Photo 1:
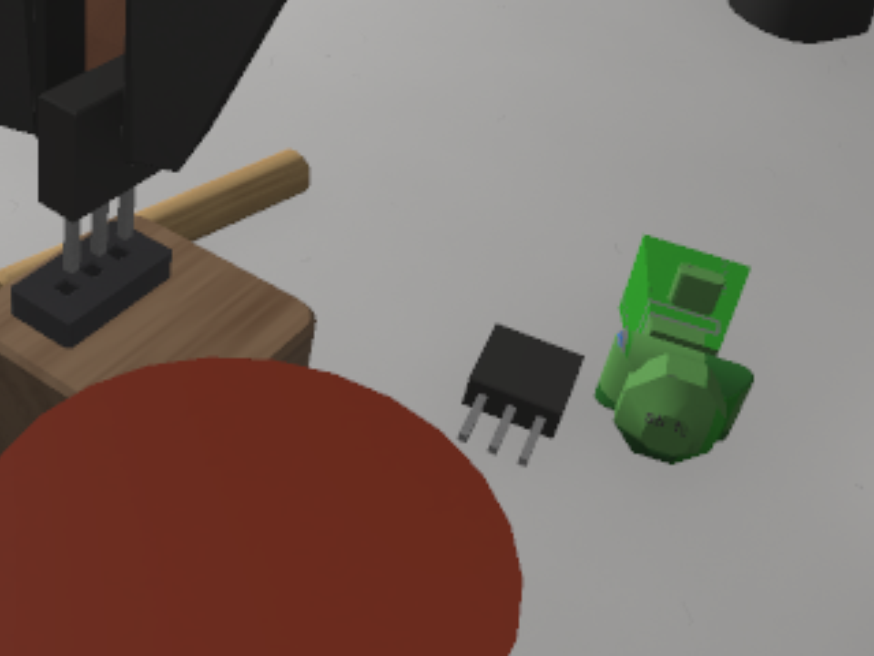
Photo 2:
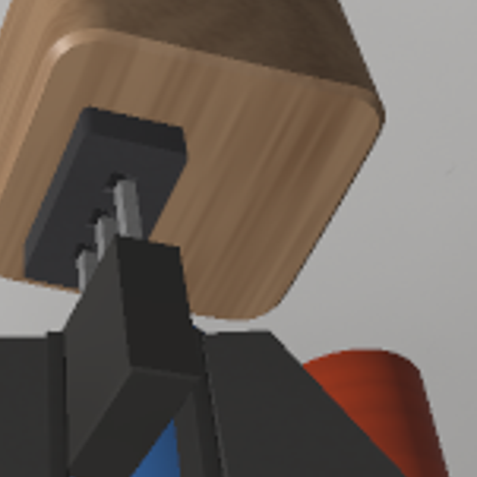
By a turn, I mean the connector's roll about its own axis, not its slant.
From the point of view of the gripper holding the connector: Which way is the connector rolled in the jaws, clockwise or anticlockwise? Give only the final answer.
clockwise
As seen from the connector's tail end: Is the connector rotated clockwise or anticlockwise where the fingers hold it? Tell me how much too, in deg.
clockwise, 19°
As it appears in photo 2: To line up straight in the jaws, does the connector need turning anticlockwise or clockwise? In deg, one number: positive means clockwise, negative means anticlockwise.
-19
